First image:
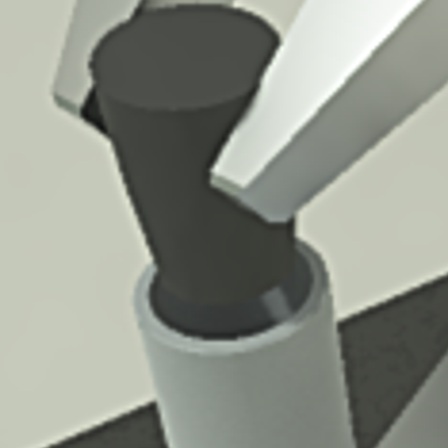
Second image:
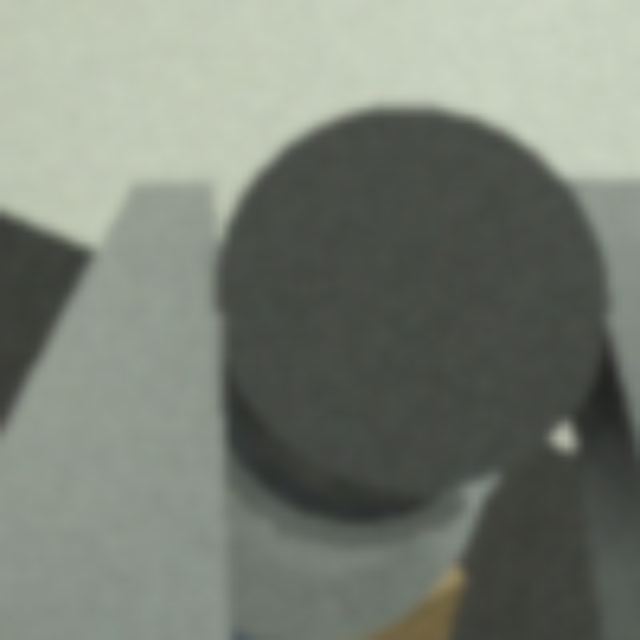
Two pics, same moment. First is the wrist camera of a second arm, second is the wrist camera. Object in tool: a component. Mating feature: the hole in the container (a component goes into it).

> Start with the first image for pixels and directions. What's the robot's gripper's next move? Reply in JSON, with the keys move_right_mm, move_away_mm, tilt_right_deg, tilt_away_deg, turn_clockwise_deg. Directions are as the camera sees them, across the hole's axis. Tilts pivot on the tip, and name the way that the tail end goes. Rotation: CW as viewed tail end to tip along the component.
{"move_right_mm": -0.2, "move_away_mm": -0.1, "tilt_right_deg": 0, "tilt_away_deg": 0, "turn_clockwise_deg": 0}
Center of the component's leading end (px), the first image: (227, 259)
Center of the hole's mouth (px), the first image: (231, 285)
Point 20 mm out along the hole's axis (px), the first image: (207, 165)
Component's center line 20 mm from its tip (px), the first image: (203, 136)
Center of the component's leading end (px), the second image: (359, 375)
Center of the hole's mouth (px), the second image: (354, 380)
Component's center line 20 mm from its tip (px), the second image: (388, 329)
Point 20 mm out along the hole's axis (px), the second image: (380, 336)
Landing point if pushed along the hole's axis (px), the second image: (354, 383)
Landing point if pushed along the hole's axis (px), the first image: (232, 284)
